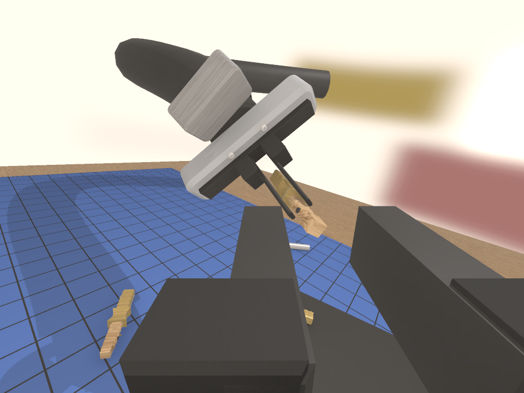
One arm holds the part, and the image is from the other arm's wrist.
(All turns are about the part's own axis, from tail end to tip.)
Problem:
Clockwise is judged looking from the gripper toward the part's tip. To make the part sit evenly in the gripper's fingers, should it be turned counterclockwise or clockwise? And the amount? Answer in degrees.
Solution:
20.3 degrees counterclockwise
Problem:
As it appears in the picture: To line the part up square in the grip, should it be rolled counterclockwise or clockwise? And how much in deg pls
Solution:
20.3 degrees clockwise
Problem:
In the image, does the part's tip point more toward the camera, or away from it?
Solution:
Toward
